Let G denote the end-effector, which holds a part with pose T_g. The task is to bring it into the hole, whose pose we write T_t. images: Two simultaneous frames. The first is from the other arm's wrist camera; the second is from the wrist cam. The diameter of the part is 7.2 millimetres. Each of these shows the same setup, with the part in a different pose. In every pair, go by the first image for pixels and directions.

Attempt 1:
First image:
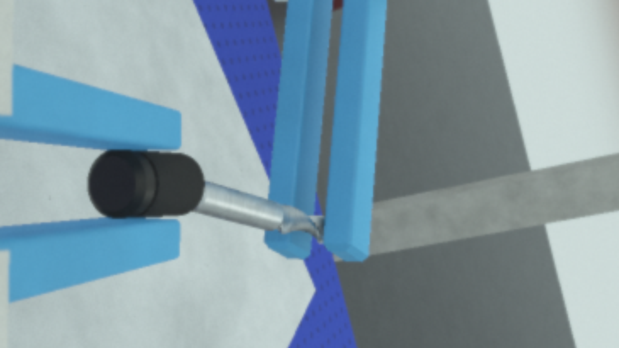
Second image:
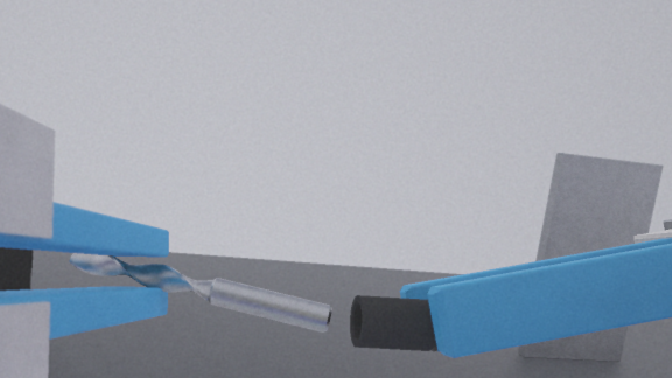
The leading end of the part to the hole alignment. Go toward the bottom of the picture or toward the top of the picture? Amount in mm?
up, 2.0 mm
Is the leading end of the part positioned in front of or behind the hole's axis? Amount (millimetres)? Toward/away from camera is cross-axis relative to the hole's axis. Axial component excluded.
behind, 0.1 mm
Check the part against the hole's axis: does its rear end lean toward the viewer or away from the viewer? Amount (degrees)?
toward, 10°
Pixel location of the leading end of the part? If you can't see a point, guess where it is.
(191, 194)

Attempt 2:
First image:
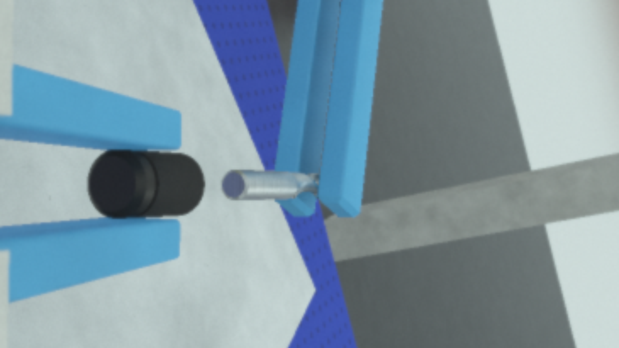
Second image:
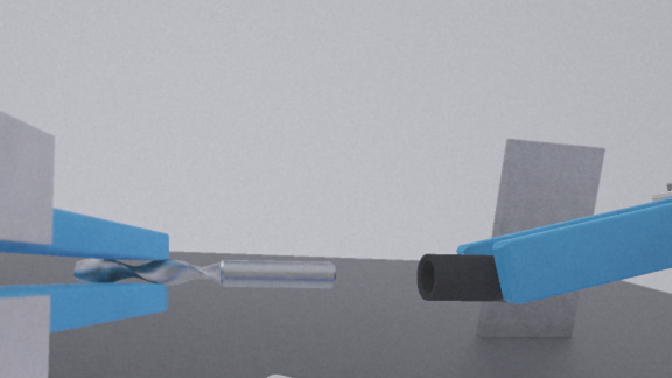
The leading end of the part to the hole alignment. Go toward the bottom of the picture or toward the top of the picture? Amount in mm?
0.0 mm
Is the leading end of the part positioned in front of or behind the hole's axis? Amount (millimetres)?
0.0 mm
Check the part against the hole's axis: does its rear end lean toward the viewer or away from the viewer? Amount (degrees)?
0°
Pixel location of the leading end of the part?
(233, 184)
